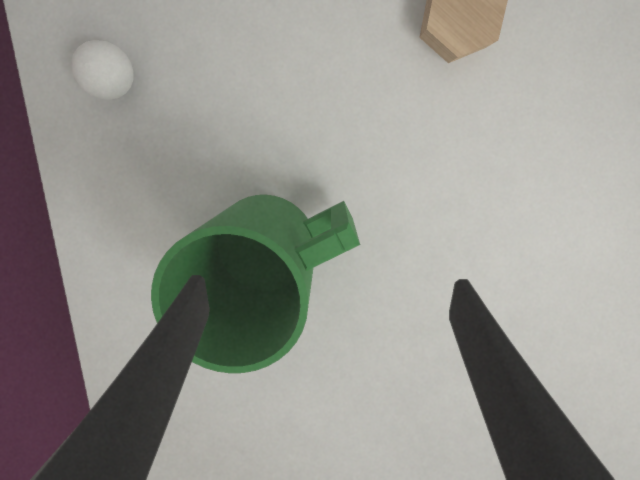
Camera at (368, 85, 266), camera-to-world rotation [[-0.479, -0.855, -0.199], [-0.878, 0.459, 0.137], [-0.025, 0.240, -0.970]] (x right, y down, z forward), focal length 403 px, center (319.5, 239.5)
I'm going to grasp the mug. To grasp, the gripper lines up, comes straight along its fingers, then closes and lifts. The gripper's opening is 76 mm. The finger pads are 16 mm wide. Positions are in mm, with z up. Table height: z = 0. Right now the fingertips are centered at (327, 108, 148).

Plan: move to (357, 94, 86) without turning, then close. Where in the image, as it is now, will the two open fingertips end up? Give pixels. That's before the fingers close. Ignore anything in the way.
(239, 171) and (411, 173)

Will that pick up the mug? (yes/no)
no

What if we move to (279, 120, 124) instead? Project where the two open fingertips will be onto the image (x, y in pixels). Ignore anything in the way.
(263, 382) and (455, 386)

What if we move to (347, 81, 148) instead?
(246, 197) and (507, 200)

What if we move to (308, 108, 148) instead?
(238, 342) and (475, 346)

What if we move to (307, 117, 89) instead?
(251, 291) and (413, 294)
